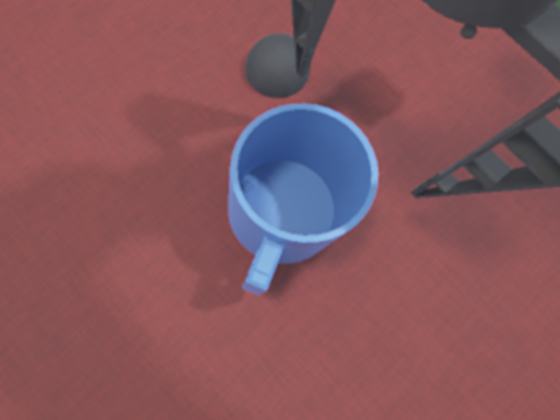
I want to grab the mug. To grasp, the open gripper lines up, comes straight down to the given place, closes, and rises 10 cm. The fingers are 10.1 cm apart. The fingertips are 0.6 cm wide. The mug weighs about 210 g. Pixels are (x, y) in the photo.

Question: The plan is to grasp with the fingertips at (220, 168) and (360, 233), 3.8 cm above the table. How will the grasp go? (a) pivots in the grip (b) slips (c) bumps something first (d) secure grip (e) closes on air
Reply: d
